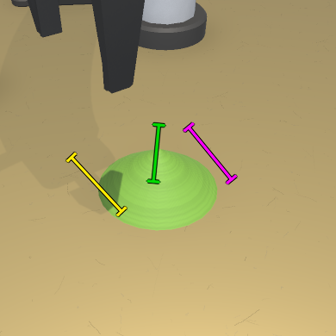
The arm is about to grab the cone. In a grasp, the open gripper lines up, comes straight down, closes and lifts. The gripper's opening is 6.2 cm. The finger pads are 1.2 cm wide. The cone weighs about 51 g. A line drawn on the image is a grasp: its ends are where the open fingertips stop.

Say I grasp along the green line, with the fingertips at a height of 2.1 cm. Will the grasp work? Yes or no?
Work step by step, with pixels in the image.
Open fingertips: (153, 181) and (158, 124)
Way in: clear.
The fingers overlap it by 1.0 cm from their tips.
They meet a corner or a slope.
That's too steep for friction to hold.
Answer: No
